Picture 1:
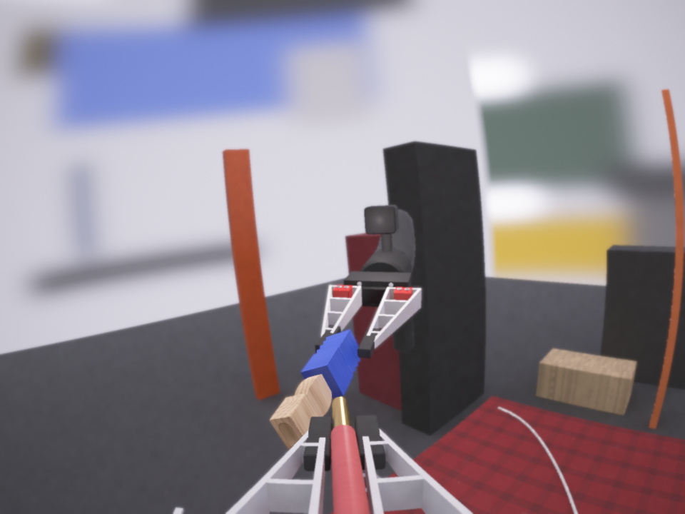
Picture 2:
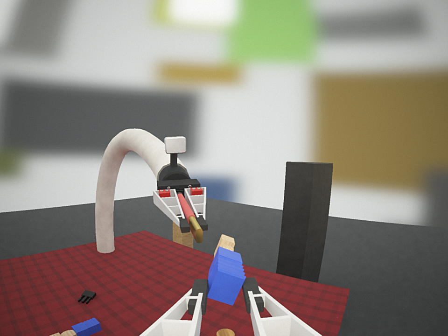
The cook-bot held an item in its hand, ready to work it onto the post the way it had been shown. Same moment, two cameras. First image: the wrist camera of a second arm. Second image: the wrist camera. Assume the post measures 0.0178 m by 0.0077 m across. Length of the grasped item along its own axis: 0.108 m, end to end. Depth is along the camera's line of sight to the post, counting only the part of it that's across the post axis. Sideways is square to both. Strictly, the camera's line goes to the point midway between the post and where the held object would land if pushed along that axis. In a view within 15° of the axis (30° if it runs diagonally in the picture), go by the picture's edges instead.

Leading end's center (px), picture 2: (224, 246)
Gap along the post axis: 4.2 mm
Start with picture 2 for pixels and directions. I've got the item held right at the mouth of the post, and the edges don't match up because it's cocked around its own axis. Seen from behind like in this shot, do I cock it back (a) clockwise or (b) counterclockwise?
b
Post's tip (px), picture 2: (199, 236)
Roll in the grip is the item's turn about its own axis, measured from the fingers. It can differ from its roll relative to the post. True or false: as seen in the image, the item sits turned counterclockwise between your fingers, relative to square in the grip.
False
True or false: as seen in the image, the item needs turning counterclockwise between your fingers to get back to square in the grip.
True
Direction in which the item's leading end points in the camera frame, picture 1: [-0.28, 0.25, -0.93]
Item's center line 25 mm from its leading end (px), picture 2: (224, 252)
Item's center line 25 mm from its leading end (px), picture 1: (306, 408)
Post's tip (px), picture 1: (340, 412)
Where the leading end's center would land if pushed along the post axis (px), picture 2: (222, 244)
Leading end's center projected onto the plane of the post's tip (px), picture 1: (289, 439)
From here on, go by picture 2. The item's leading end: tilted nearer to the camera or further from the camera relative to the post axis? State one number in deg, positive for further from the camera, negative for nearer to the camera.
+23
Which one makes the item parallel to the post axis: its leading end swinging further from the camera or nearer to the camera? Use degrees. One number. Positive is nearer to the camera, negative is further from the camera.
+23
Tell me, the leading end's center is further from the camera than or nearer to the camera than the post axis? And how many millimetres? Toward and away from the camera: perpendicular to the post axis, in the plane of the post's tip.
25.5 mm further
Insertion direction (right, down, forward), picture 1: [0.04, -0.02, -1.00]
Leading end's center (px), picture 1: (290, 435)
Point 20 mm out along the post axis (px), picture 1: (338, 399)
